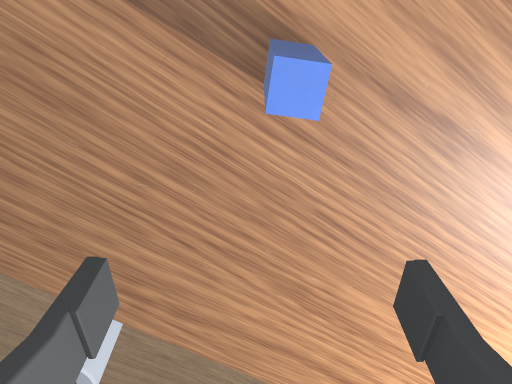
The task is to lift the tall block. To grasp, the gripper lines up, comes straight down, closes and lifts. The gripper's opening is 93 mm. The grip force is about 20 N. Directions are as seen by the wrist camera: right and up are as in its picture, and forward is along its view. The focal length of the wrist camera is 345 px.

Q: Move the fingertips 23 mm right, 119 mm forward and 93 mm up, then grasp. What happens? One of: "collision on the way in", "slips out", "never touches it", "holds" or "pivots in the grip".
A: holds
